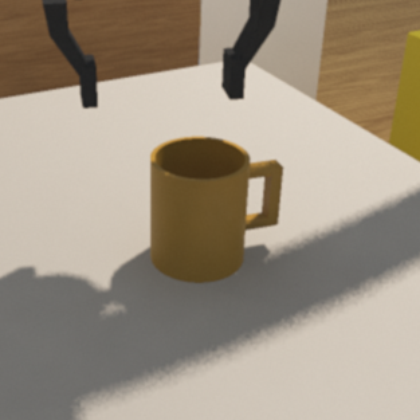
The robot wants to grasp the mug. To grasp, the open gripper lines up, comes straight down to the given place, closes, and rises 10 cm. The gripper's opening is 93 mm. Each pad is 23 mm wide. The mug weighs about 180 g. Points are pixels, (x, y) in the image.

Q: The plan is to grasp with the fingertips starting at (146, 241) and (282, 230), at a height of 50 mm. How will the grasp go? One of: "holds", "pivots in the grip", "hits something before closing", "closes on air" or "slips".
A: closes on air
